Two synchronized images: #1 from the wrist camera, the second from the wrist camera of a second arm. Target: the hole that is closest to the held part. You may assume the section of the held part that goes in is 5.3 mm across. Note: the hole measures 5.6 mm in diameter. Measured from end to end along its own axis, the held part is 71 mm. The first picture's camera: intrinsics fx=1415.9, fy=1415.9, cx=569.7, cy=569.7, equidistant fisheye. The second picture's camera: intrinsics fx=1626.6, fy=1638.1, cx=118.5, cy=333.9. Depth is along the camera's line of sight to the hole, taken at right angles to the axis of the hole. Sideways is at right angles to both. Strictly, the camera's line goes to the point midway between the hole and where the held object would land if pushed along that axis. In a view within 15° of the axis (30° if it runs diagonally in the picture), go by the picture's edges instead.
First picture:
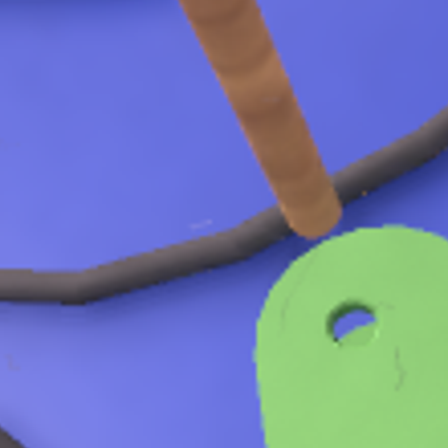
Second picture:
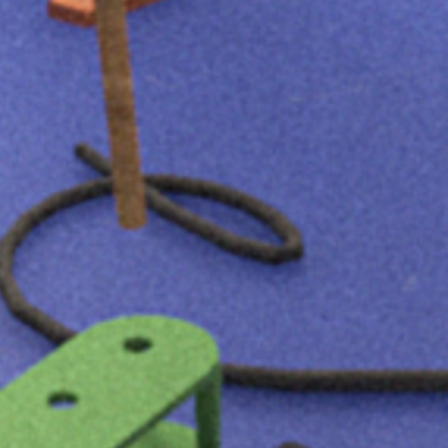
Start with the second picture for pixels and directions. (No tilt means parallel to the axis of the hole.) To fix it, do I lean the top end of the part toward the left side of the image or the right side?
Right side
